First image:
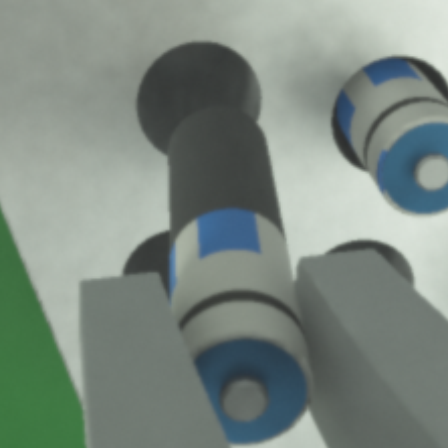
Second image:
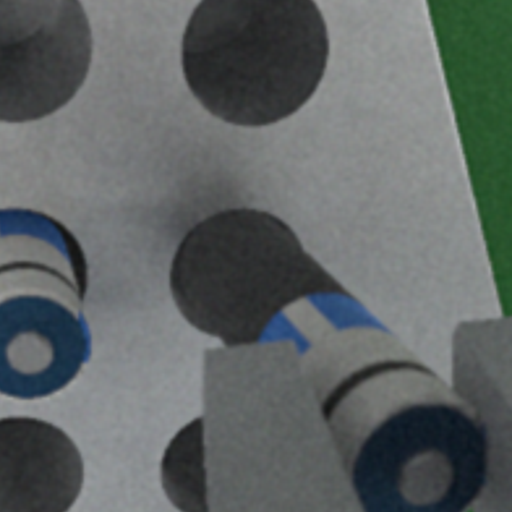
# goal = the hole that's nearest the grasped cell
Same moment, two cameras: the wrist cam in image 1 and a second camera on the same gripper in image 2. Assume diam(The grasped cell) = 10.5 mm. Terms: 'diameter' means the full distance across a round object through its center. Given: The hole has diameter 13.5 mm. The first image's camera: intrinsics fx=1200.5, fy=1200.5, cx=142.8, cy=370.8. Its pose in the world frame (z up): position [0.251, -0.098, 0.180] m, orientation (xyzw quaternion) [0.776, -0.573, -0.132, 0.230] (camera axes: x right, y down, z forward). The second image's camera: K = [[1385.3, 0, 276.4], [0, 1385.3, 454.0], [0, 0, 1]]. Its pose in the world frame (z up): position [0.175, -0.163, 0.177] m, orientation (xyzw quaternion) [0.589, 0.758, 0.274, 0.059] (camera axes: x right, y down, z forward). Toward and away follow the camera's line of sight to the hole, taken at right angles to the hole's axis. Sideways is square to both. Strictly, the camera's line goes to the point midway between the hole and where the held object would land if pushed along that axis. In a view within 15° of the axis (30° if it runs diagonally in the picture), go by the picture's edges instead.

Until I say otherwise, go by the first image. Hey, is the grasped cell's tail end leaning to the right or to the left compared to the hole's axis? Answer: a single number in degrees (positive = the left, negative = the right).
+5

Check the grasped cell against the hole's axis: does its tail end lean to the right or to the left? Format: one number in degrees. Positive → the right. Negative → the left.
-5

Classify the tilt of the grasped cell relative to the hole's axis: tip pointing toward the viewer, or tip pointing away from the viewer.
toward

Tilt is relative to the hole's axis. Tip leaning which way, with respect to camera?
Toward the camera.

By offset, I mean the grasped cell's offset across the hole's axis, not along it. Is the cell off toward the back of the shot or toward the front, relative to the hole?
Toward the back

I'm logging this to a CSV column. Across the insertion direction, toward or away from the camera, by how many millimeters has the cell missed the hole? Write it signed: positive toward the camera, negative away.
-4

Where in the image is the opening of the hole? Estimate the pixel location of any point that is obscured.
(199, 103)

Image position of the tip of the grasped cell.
(217, 152)

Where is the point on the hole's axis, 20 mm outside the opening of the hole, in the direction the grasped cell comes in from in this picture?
(220, 172)

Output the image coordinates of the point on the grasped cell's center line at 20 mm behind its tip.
(227, 242)

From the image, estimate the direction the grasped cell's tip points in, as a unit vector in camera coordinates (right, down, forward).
[0.01, -0.56, 0.83]

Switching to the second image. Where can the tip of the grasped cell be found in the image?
(234, 263)

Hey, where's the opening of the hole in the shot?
(238, 275)

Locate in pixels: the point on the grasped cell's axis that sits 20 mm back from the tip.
(303, 340)

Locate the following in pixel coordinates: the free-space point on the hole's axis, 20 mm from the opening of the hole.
(288, 364)

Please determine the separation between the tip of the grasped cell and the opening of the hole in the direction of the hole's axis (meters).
0.005

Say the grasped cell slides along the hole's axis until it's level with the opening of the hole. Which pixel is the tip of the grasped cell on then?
(222, 242)

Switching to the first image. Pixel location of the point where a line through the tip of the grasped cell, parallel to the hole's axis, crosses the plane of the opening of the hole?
(212, 135)

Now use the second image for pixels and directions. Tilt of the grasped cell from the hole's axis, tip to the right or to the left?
left

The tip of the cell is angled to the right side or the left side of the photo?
It is angled to the left side.

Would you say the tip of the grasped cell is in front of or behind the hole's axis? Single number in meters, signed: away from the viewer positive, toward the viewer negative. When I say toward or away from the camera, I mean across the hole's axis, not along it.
-0.004

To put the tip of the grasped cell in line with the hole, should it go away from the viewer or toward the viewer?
away
